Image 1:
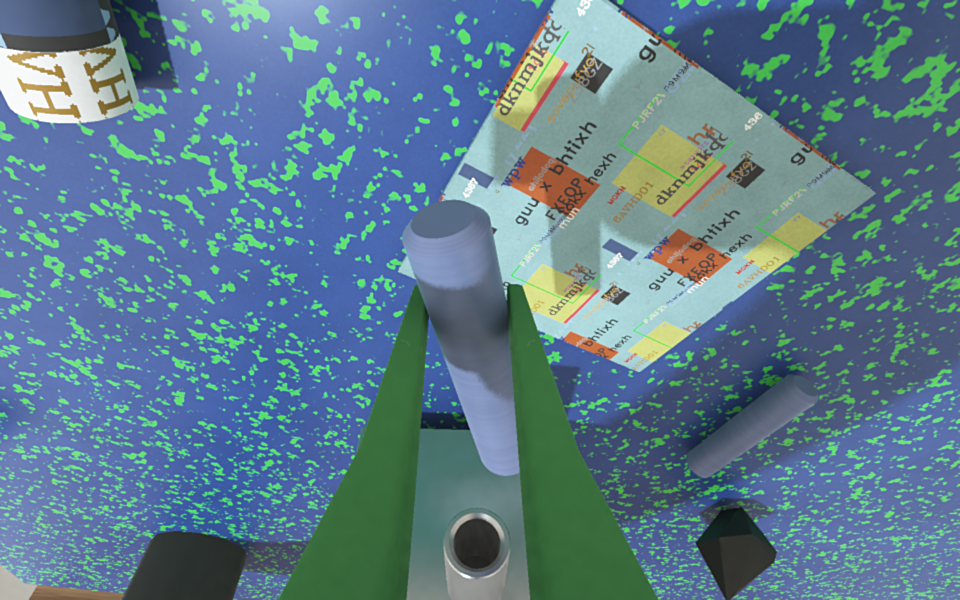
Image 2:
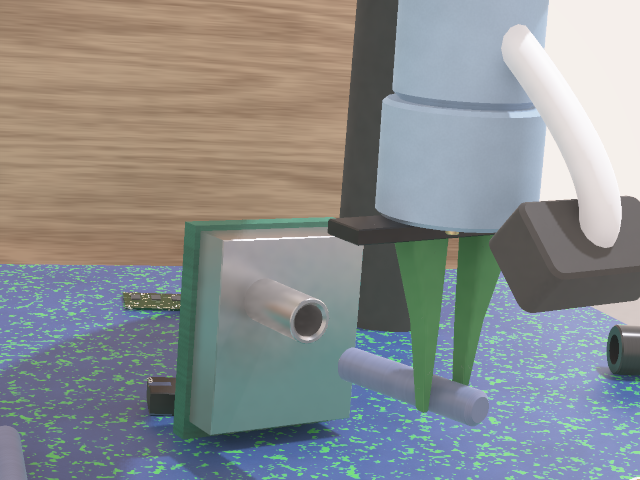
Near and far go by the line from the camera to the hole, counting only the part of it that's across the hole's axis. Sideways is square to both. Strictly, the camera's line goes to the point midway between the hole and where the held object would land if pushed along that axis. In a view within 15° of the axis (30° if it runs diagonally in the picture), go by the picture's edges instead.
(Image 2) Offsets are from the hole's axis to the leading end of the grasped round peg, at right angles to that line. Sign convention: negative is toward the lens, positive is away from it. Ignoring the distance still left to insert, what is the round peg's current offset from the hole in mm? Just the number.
-3.8
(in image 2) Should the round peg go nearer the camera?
No
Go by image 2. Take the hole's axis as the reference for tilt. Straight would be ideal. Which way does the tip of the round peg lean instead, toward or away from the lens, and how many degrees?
Toward the lens, 10°
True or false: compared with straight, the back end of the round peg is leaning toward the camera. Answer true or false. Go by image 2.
false
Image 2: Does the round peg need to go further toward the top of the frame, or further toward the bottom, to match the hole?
Further toward the top
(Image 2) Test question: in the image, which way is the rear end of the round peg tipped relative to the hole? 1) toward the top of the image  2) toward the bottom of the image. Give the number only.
1
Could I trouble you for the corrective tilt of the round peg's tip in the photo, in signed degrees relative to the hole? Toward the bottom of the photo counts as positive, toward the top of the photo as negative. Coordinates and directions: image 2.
-5°
